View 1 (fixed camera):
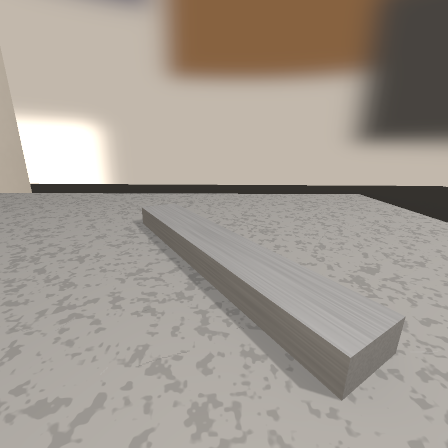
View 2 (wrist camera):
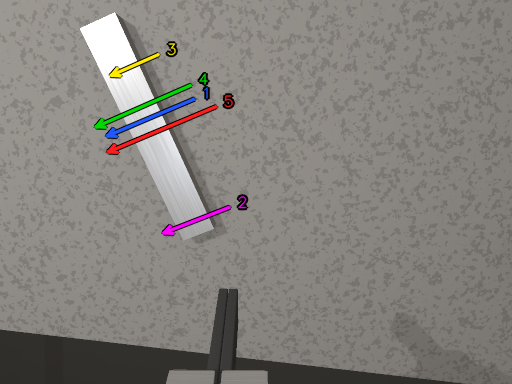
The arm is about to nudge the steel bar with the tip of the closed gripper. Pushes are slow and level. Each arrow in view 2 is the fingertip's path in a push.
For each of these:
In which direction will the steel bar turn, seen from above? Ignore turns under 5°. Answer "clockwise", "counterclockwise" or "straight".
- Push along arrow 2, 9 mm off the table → clockwise
